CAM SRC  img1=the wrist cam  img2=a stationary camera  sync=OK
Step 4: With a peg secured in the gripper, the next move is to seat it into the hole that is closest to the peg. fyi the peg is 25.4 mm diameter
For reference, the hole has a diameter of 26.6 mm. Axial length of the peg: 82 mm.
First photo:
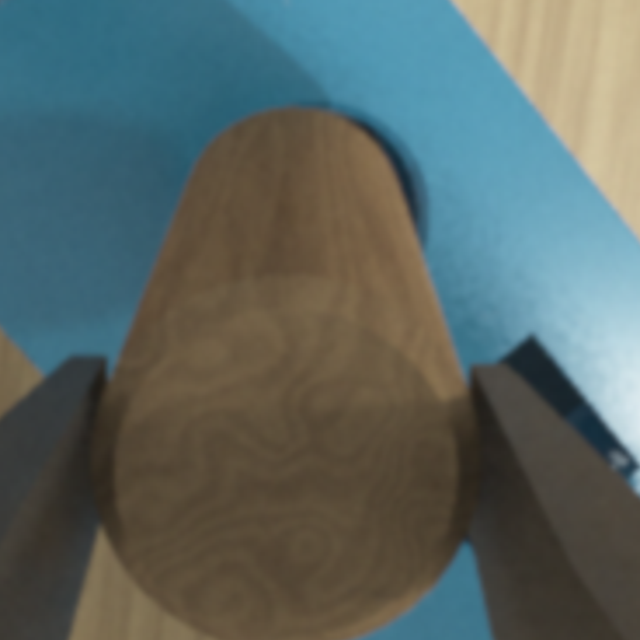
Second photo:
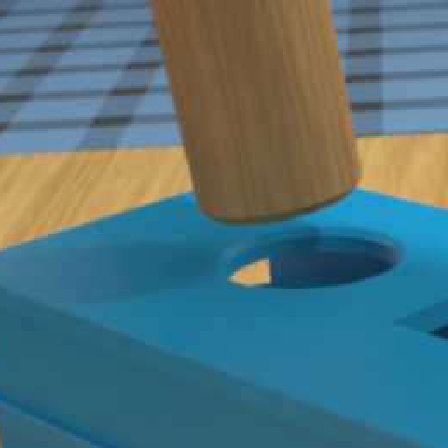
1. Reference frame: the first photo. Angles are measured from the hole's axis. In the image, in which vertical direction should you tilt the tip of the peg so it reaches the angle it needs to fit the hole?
Up
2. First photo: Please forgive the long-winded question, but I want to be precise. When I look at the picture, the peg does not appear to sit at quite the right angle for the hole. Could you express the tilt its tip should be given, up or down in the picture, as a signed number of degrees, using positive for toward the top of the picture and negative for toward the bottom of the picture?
+2°
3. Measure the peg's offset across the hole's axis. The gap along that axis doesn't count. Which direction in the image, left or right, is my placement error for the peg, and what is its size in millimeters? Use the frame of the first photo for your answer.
Left, 4 mm
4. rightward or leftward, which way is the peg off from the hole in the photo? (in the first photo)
leftward
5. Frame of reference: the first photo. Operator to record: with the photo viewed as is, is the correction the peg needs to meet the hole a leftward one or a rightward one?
Rightward
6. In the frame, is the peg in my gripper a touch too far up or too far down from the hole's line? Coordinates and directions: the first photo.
up
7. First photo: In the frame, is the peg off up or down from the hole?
up
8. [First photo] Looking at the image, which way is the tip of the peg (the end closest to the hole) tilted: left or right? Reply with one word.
right
